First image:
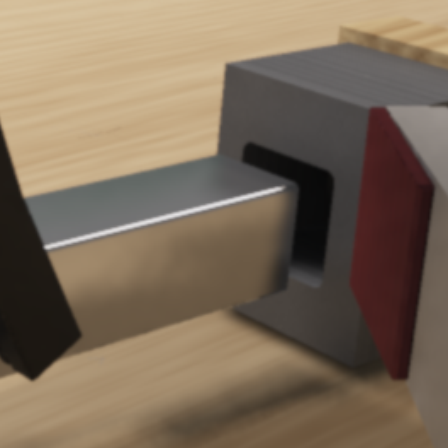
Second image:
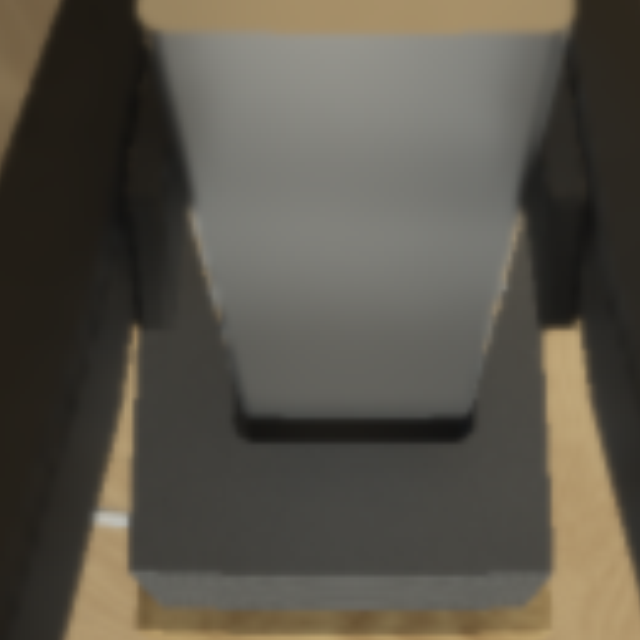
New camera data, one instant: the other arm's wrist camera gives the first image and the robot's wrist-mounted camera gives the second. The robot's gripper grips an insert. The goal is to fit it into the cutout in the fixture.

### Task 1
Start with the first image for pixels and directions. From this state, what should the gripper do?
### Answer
It's lined up and straight, so slide it straight in.
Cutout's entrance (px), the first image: (282, 213)
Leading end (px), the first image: (250, 221)
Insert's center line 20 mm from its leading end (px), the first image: (155, 246)
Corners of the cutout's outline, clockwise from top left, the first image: (243, 139), (336, 173), (321, 290), (232, 251)
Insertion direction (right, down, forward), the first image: [0.80, -0.17, 0.58]
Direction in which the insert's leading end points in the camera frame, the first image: [0.80, -0.18, 0.58]
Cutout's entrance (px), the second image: (353, 333)
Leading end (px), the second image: (355, 313)
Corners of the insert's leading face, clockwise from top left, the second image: (245, 210), (465, 210), (471, 416), (240, 416)
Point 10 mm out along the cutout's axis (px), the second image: (353, 303)
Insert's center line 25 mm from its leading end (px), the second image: (355, 220)
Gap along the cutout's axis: 6.8 mm
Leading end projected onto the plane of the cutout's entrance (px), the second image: (355, 333)
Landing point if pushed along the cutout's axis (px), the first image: (281, 213)

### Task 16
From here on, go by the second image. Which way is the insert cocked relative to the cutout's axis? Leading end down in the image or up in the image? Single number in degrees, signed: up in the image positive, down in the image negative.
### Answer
0

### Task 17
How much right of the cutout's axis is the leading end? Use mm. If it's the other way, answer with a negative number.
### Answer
0.2
